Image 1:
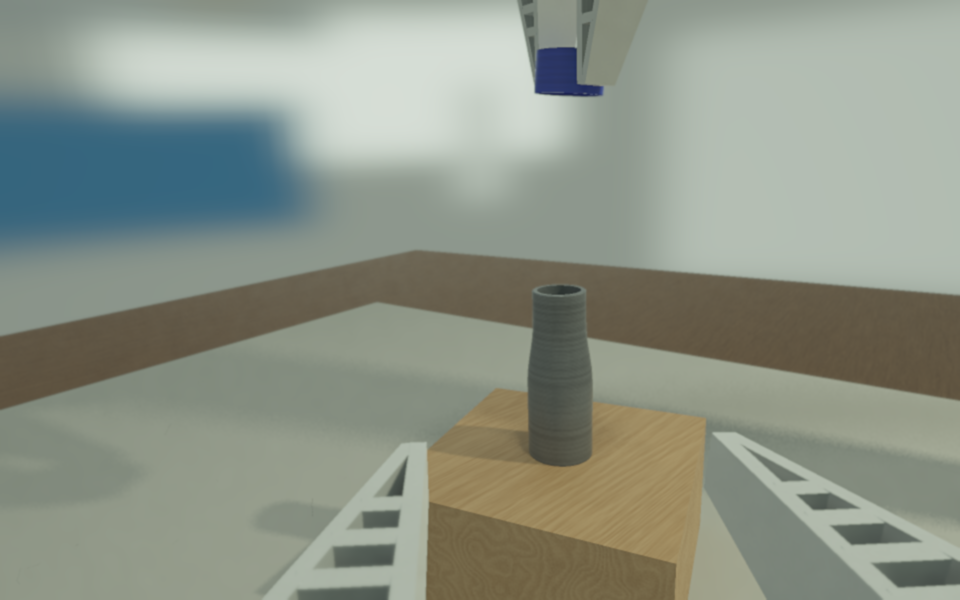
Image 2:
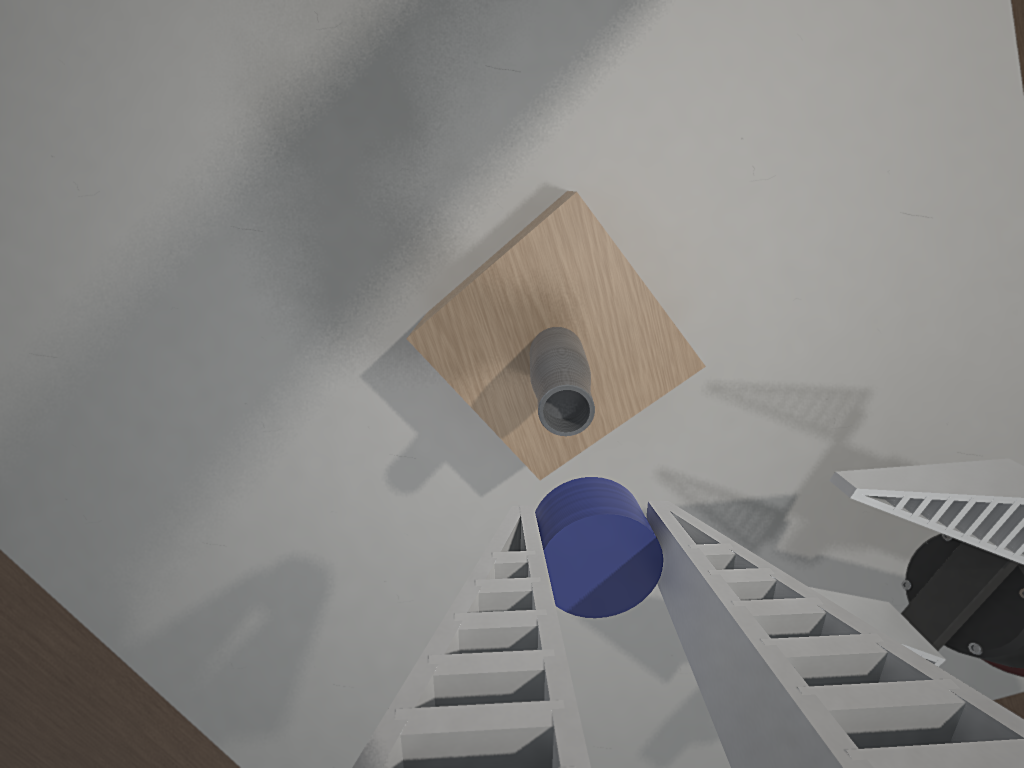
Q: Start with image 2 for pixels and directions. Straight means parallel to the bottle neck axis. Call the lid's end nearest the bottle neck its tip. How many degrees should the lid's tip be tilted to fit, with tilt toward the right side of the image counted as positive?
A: 5°

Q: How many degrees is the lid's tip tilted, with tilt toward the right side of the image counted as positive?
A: -5°

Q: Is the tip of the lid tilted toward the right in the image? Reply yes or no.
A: no

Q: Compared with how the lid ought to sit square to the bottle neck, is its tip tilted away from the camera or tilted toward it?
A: Away from the camera

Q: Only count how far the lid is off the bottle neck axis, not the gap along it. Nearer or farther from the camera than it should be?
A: nearer

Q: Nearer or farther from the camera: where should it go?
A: farther

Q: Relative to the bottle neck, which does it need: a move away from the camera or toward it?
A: away
